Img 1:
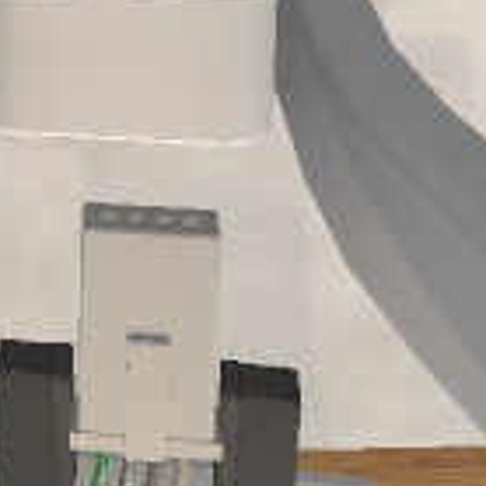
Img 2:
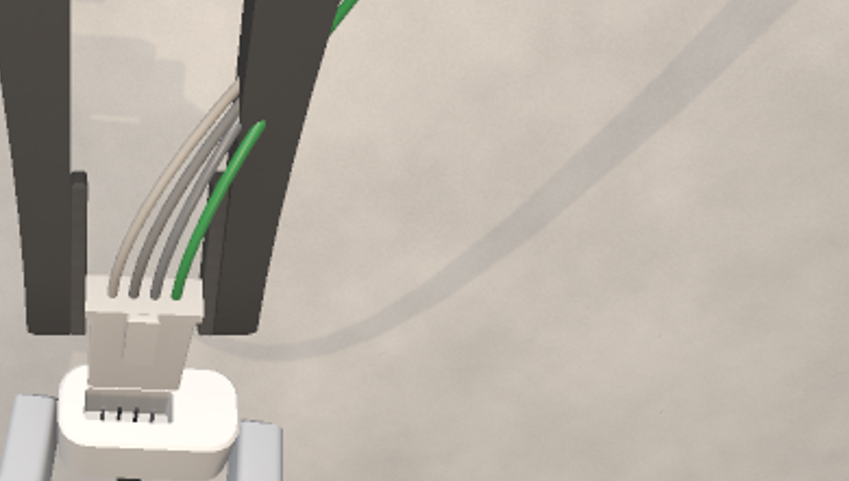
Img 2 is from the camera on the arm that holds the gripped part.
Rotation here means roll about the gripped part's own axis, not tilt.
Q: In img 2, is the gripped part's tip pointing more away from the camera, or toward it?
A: Away
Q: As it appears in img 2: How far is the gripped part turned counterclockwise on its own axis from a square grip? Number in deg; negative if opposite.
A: -3
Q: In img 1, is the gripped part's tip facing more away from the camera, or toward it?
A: Toward
